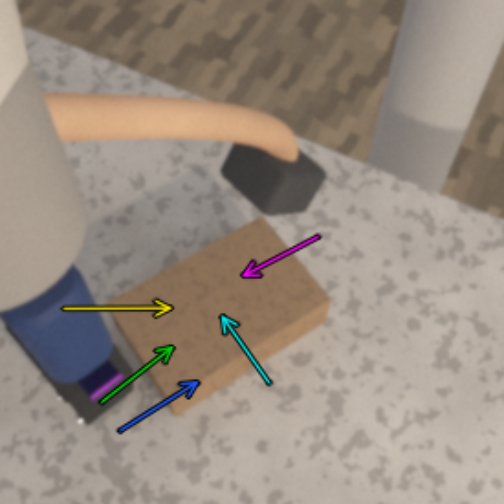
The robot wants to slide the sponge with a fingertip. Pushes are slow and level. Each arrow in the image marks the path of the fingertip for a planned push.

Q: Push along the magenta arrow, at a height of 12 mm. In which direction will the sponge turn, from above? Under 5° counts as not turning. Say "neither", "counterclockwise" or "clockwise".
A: counterclockwise

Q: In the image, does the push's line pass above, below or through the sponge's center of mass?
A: Above it

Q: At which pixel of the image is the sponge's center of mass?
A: (220, 312)

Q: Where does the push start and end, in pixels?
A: From (318, 236) to (243, 275)
